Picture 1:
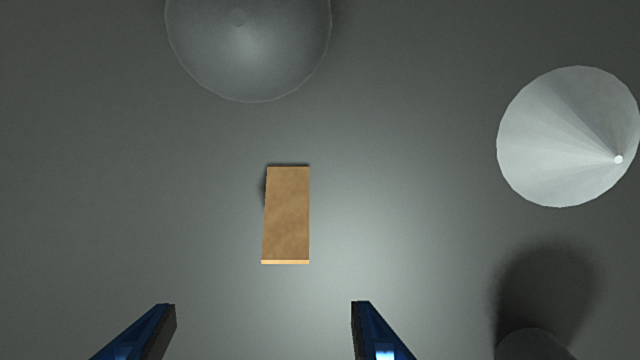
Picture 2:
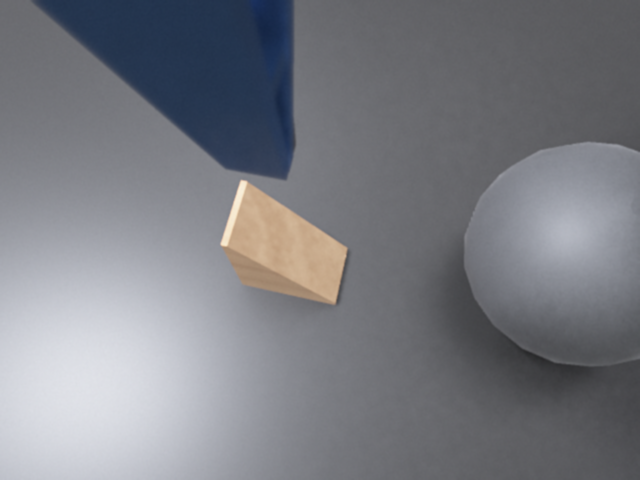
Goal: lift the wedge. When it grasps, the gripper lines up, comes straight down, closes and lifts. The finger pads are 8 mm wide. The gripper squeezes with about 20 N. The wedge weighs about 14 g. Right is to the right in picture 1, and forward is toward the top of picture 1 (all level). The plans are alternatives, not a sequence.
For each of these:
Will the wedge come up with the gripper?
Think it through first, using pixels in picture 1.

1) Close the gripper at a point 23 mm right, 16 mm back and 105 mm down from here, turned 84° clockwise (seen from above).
Open fingertips: (324, 182) and (336, 276)
Their height above the table: 33 mm
Way in: clear.
Between the pads: nothing. They close 7 mm to the side of it.
Answer: No.

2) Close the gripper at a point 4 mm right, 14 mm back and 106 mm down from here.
Open fingertips: (242, 227) and (343, 225)
Their height above the table: 32 mm
Way in: clear.
The fingers overlap it by 4 mm from their tips.
Width at the pads: 22 mm
Once gripped, the pads press on it head-on.
Weight: about 14 g
Center of mass: (287, 217), 2 mm horizontally from the middle of where it's gripped
The pads can hold that.
Answer: Yes.

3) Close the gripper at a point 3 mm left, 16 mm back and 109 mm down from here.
Open fingertips: (228, 229) and (328, 227)
Their height above the table: 28 mm
Way in: clear.
The fingers overlap it by 11 mm from their tips.
Width at the pads: 22 mm
Once gripped, the pads press on it head-on.
Weight: about 14 g
Center of mass: (287, 217), 2 mm horizontally from the middle of where it's gripped
The pads can hold that.
Answer: Yes.

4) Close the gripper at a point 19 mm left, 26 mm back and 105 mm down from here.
Open fingertips: (196, 249) and (297, 248)
Their height above the table: 33 mm
Way in: a finger hits the wedge at (300, 263).
Answer: No.

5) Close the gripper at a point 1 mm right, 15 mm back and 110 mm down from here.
Open fingertips: (237, 226) and (337, 225)
Their height above the table: 28 mm
Way in: clear.
The fingers overlap it by 9 mm from their tips.
Width at the pads: 22 mm
Once gripped, the pads press on it head-on.
Weight: about 14 g
Center of mass: (287, 217), 1 mm horizontally from the middle of where it's gripped
The pads can hold that.
Answer: Yes.

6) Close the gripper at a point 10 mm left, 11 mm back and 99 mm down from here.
Open fingertips: (211, 226) and (316, 224)
Their height above the table: 39 mm
Way in: clear.
Between the pads: nothing. They close 6 mm to the side of it.
Answer: No.
